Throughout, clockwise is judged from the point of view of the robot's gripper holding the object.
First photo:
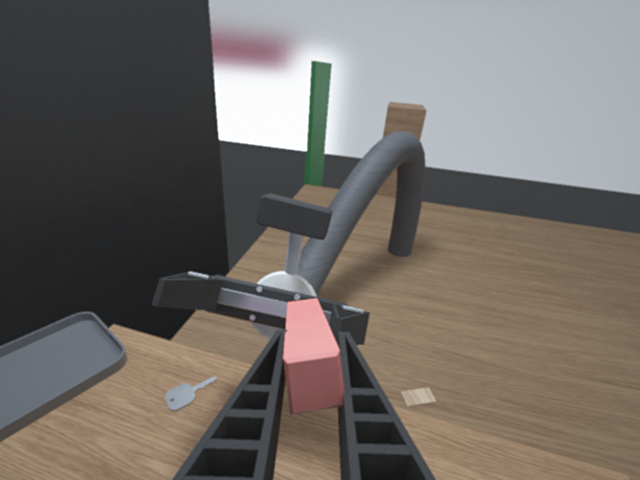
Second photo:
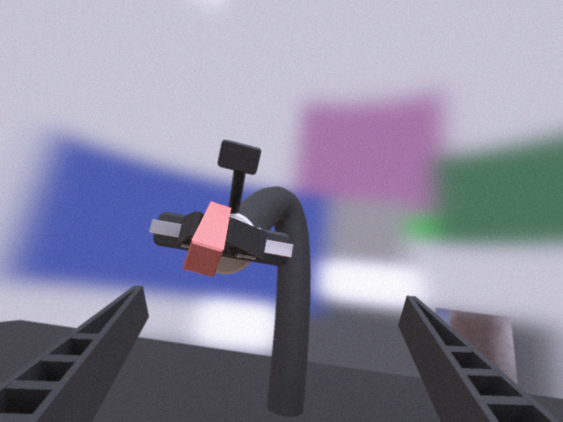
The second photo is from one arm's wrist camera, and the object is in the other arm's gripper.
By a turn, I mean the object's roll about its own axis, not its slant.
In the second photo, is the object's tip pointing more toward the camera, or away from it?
toward
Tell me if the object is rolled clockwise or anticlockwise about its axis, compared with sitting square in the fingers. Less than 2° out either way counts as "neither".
anticlockwise
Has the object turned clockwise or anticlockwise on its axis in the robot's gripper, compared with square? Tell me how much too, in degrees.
anticlockwise, 9°
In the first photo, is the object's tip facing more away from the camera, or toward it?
away
